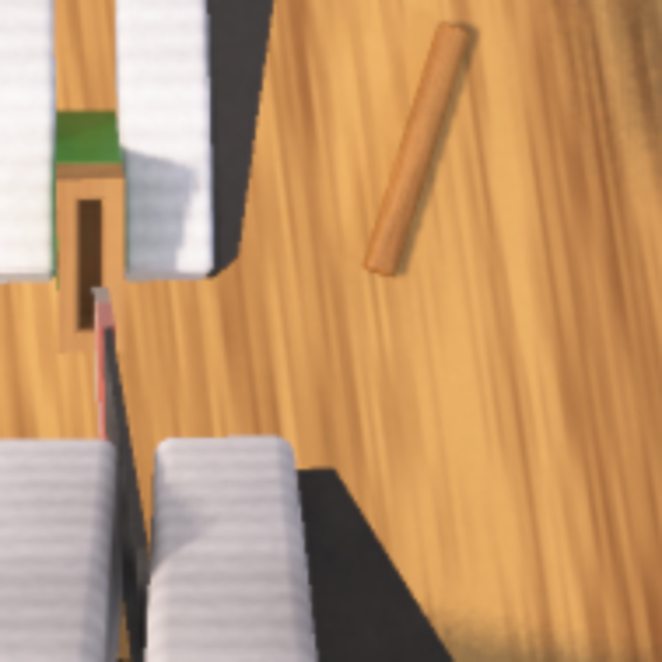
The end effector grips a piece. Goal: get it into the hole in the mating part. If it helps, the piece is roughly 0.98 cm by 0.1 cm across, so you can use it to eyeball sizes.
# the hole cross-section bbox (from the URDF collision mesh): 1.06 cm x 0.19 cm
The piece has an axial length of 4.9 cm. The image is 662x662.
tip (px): (103, 358)
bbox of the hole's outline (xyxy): [78, 200, 103, 331]
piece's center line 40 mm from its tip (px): (135, 576)
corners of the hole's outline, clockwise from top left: (78, 200), (102, 200), (103, 331), (79, 331)
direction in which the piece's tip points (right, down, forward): [-0.04, -0.08, 1.00]
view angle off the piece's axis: 16°
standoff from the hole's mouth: 26 mm
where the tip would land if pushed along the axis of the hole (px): (95, 249)
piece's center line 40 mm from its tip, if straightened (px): (122, 619)
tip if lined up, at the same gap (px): (98, 377)

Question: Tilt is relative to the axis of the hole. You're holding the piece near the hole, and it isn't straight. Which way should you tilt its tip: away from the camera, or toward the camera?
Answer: toward

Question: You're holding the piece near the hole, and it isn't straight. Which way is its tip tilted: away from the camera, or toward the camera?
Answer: away

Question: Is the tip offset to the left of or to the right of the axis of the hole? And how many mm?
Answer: 0 mm

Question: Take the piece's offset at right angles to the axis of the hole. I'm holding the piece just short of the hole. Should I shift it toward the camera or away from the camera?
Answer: I should shift it away from the camera.

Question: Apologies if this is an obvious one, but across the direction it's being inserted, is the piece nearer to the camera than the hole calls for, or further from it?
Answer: nearer
